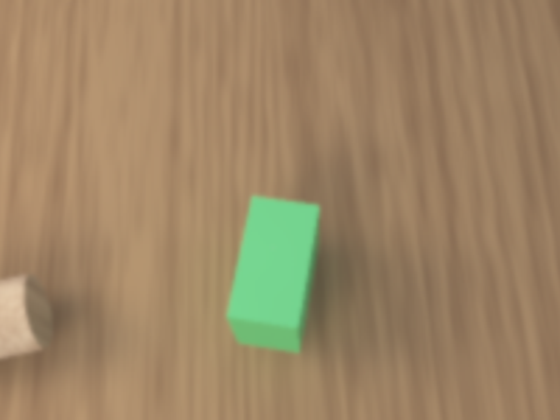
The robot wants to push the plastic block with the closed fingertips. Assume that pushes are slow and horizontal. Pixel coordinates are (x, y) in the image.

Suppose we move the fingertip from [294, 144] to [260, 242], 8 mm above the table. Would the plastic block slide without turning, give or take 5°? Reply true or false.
false
